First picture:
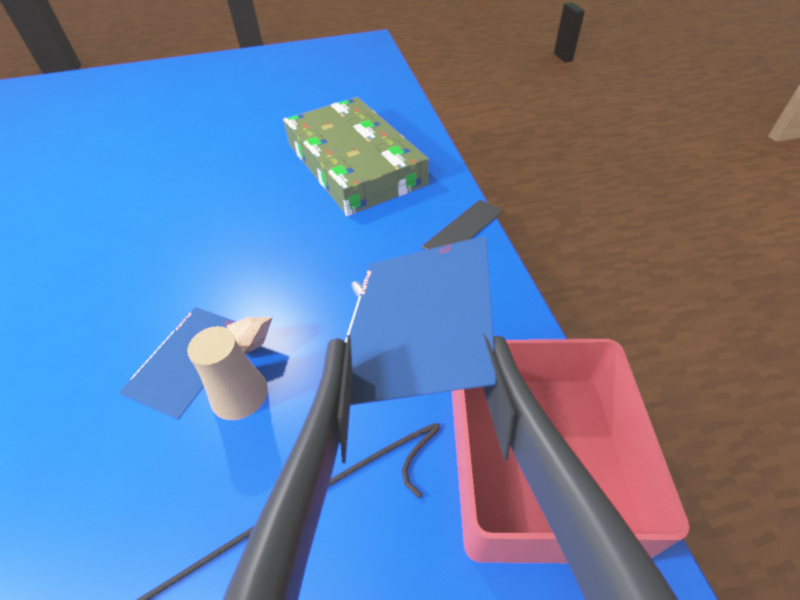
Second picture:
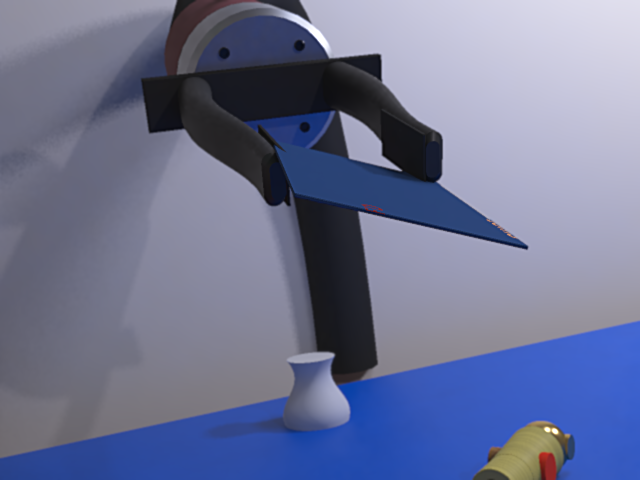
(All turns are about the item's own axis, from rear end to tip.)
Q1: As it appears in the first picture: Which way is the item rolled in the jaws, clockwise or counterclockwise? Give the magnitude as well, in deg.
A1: 20 degrees counterclockwise
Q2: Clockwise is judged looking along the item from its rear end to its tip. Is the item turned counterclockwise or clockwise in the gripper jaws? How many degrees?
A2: 20 degrees counterclockwise
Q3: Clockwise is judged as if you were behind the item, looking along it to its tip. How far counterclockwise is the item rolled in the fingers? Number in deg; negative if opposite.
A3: 20
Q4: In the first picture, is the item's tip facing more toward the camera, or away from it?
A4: away
